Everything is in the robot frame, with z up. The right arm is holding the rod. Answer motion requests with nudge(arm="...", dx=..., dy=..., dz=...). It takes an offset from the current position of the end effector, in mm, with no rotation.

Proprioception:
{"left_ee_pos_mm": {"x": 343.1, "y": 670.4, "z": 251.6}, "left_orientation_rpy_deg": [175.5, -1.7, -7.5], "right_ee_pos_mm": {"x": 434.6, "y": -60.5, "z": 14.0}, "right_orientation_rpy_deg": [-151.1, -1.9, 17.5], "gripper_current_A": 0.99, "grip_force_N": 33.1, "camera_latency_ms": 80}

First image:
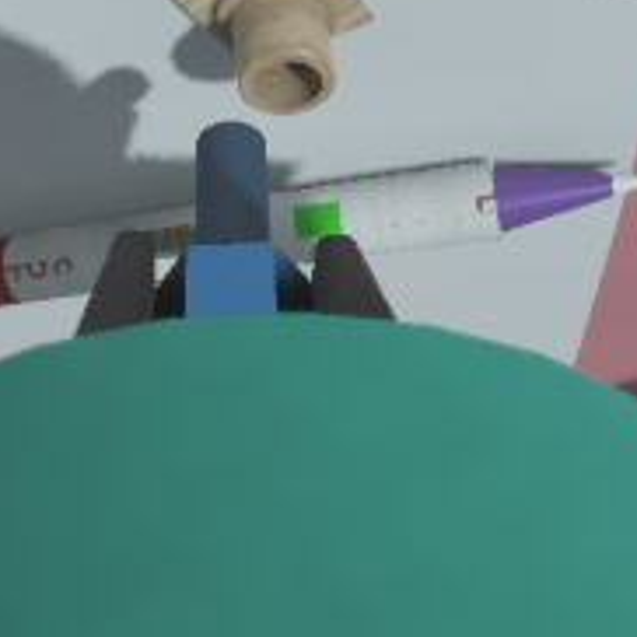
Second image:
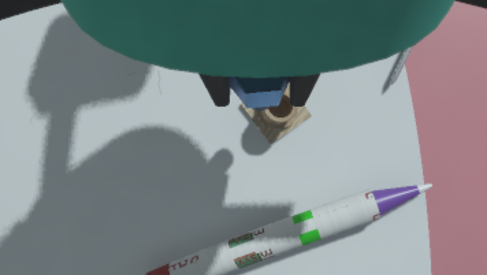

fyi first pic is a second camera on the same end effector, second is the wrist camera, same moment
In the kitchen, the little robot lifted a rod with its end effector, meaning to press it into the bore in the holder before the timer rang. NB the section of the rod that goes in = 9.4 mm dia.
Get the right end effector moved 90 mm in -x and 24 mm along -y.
nudge(arm="right", dx=-90.0, dy=-24.0, dz=0.0)
